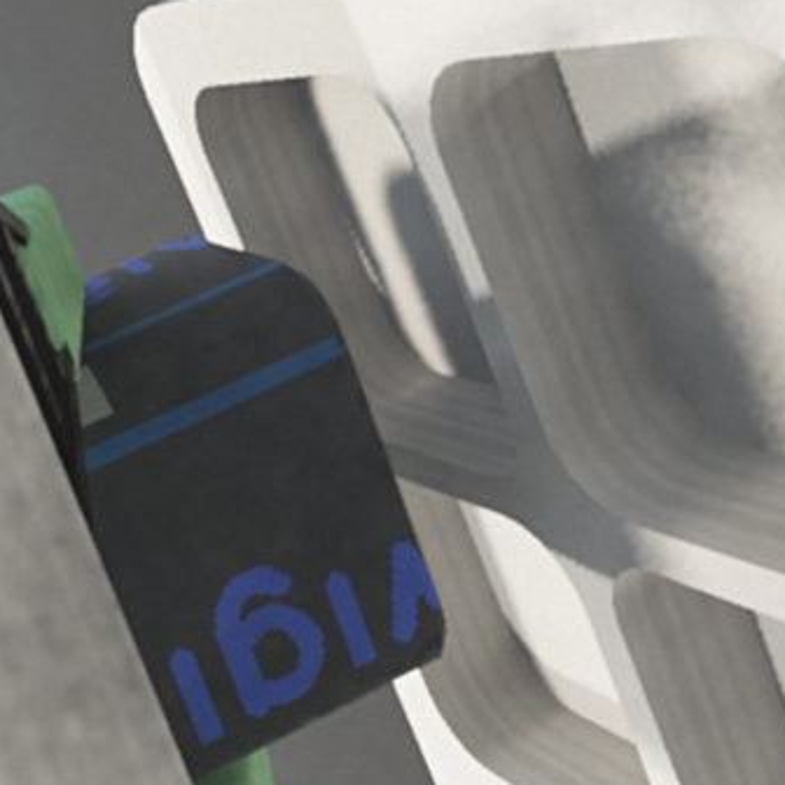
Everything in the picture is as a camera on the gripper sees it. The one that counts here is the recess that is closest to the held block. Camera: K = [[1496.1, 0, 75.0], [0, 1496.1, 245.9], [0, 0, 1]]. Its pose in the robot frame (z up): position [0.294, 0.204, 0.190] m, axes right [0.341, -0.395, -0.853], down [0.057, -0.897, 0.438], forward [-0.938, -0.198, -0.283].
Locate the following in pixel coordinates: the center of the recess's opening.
[339, 270]
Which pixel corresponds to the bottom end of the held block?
[310, 427]
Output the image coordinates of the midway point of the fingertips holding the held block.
[49, 513]
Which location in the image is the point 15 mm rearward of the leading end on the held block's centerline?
[152, 501]
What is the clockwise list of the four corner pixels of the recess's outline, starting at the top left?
[176, 88], [375, 68], [539, 493], [313, 417]
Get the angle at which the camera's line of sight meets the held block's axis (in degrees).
75 degrees
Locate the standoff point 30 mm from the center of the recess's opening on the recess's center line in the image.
[40, 435]
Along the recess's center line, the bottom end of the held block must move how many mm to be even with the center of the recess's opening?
9 mm
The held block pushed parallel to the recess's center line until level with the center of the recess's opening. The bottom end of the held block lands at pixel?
[392, 379]
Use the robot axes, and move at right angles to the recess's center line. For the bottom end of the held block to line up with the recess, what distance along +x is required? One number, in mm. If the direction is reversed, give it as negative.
-2
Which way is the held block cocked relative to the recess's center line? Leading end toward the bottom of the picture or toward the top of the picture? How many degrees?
Down, 5 degrees
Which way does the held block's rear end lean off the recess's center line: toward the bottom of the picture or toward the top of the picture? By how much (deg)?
Up, 5 degrees
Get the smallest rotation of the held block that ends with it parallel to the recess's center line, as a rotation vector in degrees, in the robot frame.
[2, 7, 0]
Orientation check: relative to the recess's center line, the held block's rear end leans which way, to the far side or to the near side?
Far side
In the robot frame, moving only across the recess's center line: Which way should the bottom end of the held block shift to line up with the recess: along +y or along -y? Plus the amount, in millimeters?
+y, 10 mm
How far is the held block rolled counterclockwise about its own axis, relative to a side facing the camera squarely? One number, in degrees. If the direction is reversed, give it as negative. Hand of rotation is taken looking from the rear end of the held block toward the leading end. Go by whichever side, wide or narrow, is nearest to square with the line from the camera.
-21
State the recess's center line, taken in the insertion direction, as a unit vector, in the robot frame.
[0.00, 0.00, -1.00]
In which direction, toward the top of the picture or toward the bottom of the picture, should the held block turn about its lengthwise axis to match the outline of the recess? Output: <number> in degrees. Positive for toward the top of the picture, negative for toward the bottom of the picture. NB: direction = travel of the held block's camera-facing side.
-1
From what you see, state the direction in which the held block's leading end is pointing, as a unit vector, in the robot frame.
[0.12, -0.04, -0.99]
